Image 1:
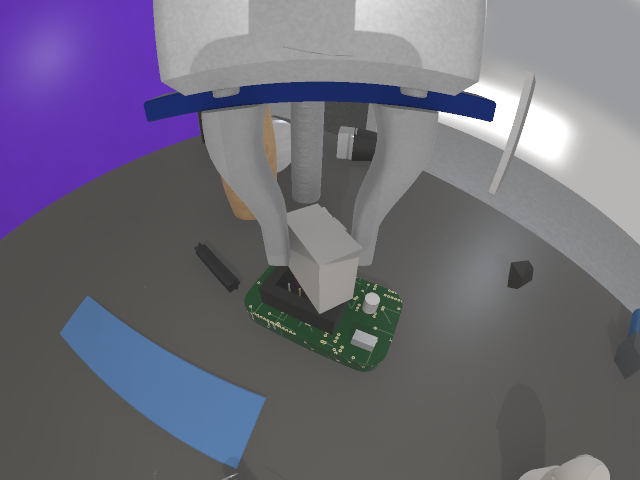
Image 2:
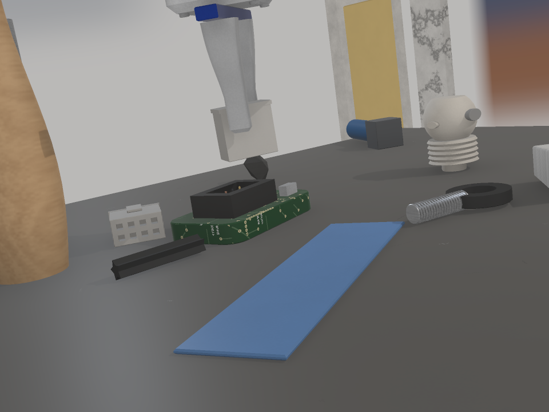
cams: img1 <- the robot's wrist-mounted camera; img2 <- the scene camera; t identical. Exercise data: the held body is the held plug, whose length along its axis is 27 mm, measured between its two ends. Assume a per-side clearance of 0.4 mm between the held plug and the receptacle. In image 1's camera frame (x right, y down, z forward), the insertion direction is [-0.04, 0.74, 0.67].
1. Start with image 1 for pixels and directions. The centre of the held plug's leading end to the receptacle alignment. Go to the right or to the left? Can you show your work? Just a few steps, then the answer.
Bottom at (318,282), receptacle at (308,284)
Gap along the axis ≈ 15.0 mm
Pushed straight in, it lands at (317,302)
Its miss has a component of 9.8 px to the right
Scale that way ≈ 2.18 px/mm
Offset = 9.8 / 2.18 = 4.5 mm
So: left
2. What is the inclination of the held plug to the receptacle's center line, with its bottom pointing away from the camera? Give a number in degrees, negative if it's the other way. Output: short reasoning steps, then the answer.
If it were straight, the held plug would be seen about 38° from end-on
It's seen about 39° from end-on
Its top leans 39 - 38 = 1° further from the camera, so its bottom points nearer to the camera
So: -1
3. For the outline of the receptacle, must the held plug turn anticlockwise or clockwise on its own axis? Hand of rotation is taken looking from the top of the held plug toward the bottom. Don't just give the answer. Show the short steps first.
Across its bottom, its midline runs from (302,289) to (334,275)
Matched to the receptacle, that would run from (310,295) to (326,270)
So it's rolled about 35° clockwise
So: anticlockwise
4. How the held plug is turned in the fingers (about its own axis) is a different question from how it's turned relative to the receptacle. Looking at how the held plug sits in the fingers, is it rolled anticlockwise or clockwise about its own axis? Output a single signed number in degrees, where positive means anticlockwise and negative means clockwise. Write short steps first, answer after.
Across its bottom, its midline runs from (302,289) to (334,275)
Square in the fingers, that would run from (300,282) to (336,282)
So it's rolled about 29° anticlockwise
So: +29
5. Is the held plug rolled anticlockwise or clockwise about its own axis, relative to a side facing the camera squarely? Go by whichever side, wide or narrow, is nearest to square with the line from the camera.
anticlockwise
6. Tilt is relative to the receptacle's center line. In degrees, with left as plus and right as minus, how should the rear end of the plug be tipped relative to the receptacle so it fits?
-2°
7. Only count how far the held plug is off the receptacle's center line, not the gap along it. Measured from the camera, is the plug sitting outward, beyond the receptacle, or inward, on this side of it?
Inward
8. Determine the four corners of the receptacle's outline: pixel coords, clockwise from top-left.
(291,263), (341,284), (328,308), (274,284)
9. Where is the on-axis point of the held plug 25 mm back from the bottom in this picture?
(318,234)
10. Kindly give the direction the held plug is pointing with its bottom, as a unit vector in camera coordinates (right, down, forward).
[0.00, 0.75, 0.66]
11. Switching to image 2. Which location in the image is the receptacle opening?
(233,187)
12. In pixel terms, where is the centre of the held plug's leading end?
(249,155)
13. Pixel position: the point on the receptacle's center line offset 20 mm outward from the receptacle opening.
(227,149)
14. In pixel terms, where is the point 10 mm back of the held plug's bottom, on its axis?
(246,136)
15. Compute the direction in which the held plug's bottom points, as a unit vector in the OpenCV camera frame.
[0.16, 0.96, 0.23]
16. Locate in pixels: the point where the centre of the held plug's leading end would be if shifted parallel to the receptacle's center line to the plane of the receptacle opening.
(253,183)
